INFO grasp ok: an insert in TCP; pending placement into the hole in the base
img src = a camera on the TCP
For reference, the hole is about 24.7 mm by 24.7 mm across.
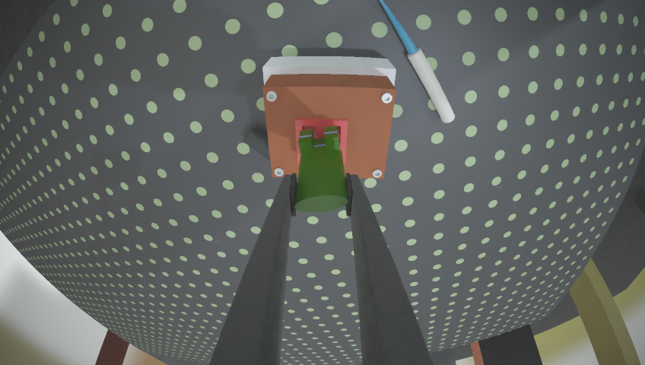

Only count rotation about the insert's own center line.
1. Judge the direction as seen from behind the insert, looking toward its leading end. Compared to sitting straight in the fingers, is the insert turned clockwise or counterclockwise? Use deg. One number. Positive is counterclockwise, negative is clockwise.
9

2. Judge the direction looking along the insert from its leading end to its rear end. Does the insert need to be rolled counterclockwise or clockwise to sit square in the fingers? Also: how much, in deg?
counterclockwise, 9 degrees
